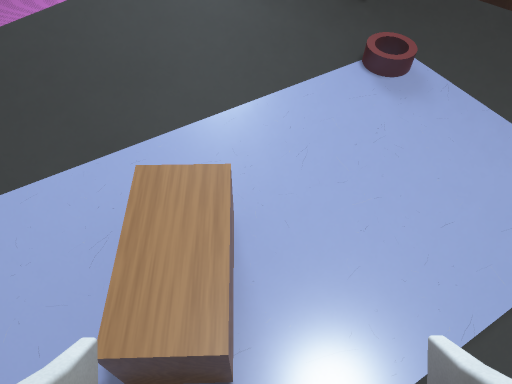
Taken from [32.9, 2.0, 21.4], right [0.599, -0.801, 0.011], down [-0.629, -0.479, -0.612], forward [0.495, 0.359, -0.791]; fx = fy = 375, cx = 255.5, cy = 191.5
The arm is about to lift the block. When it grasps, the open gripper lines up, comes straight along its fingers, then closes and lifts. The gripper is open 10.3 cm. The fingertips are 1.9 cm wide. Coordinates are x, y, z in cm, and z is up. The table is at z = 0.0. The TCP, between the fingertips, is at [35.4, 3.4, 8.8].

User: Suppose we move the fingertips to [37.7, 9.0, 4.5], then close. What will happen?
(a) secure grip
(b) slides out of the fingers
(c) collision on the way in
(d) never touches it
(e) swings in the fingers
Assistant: a

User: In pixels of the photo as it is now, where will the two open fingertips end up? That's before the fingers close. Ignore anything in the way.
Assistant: [89, 274] and [302, 273]

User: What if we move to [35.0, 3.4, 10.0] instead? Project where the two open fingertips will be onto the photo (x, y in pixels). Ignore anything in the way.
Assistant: [71, 370] and [437, 367]

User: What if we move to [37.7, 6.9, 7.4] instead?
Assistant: [99, 270] and [353, 270]

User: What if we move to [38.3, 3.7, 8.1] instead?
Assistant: [164, 300] and [443, 298]

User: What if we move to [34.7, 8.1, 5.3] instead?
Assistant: [38, 330] and [283, 328]

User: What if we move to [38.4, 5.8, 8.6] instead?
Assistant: [122, 261] and [394, 260]

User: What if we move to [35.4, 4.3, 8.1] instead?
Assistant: [88, 356] and [396, 354]
